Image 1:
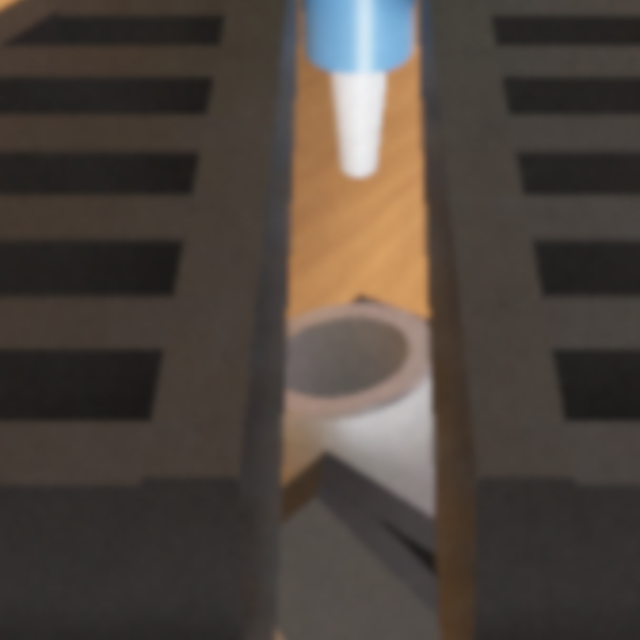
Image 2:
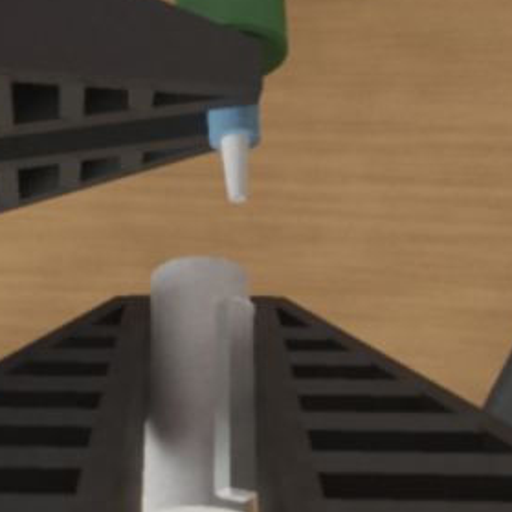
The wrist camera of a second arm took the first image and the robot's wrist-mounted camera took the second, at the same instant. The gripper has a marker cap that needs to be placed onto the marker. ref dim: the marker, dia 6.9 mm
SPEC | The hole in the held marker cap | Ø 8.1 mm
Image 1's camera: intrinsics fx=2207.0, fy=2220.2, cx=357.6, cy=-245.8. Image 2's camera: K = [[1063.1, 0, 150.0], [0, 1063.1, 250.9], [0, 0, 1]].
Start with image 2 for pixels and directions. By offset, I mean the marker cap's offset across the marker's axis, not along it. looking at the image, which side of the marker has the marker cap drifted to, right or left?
left
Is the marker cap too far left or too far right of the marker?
left
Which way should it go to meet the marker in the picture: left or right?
Right
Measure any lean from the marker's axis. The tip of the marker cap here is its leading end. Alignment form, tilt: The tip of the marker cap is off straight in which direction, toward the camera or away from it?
The tip is off straight by 9° away from the camera.
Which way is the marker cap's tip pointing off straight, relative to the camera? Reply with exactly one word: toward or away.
away
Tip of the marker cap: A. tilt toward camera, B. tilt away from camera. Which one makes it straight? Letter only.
A
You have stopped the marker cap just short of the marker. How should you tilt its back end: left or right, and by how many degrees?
Right, 2°
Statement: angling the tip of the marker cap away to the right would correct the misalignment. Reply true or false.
false
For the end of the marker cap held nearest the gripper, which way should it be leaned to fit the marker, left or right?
right
